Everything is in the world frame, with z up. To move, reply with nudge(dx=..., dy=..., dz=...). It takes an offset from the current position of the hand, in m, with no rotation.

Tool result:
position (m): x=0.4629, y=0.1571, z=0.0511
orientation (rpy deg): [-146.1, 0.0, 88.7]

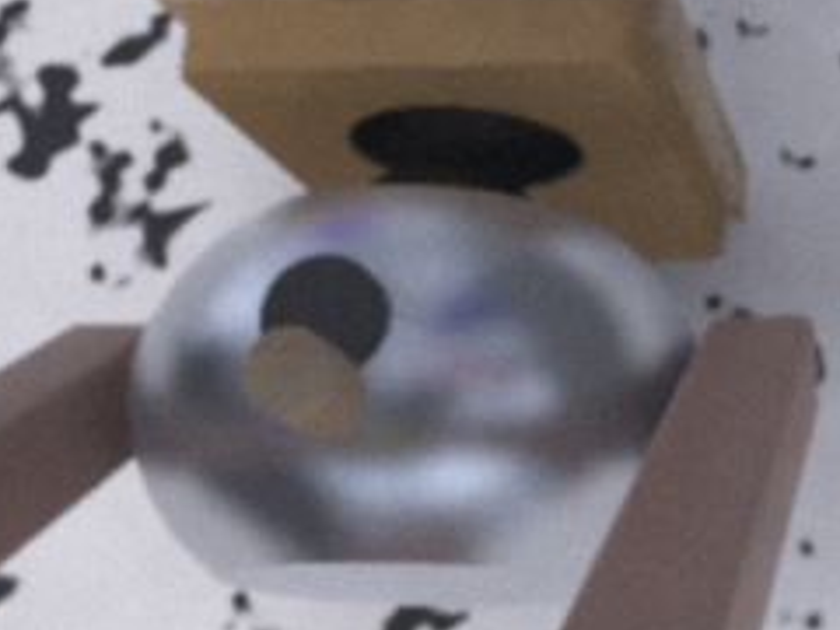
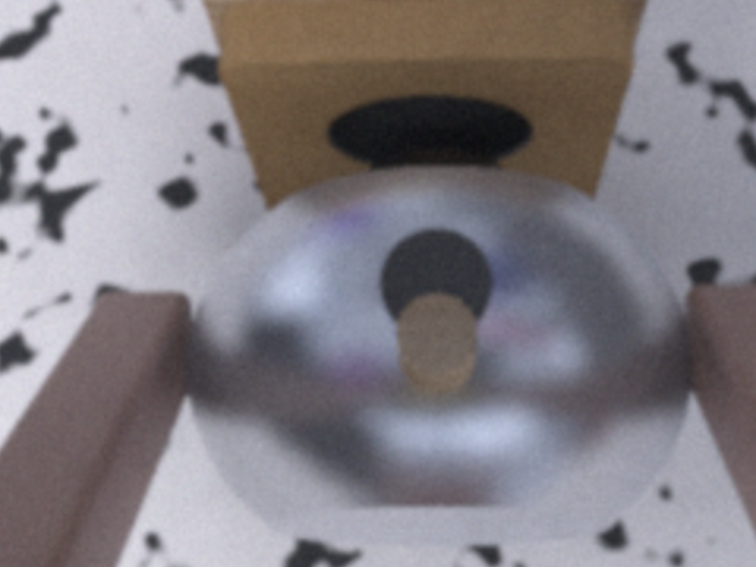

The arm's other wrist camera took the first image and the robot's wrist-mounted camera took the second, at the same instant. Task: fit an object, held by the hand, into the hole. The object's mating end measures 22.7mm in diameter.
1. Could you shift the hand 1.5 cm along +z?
nudge(dx=0.0000, dy=0.0000, dz=0.0150)

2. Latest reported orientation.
[-146.1, 0.0, 88.7]
